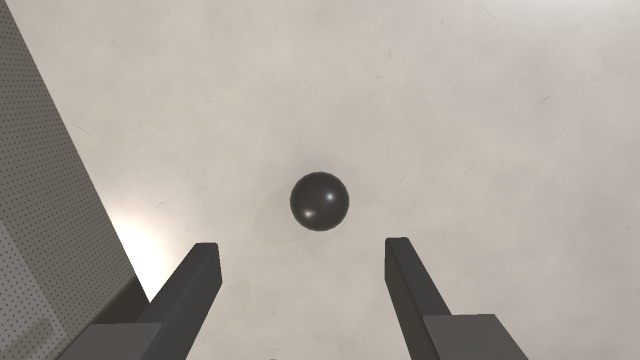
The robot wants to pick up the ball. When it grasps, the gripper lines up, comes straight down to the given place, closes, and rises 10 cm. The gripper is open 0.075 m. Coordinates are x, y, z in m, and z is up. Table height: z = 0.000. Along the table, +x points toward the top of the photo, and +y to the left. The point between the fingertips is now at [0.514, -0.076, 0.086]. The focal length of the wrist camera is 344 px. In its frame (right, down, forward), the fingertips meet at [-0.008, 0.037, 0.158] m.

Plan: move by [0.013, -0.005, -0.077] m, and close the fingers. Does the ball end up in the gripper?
Yes

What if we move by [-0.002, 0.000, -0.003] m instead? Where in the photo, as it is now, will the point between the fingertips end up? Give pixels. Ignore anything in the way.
[302, 260]

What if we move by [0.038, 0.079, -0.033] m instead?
[152, 163]

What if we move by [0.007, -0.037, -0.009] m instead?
[380, 238]

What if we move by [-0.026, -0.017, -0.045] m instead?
[333, 261]
